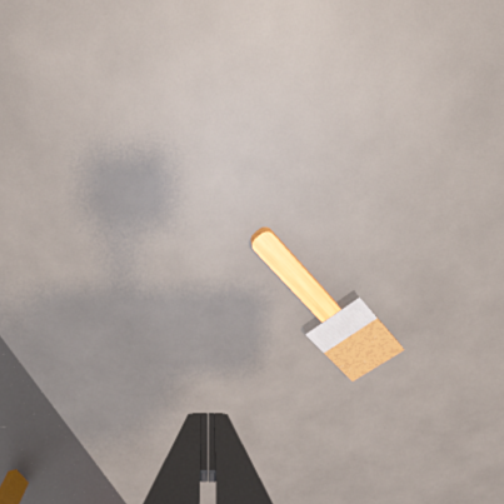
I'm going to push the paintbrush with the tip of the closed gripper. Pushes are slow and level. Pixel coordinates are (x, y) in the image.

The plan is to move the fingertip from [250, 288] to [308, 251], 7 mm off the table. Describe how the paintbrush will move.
It slides, and turns clockwise by about 20° (seen from above).
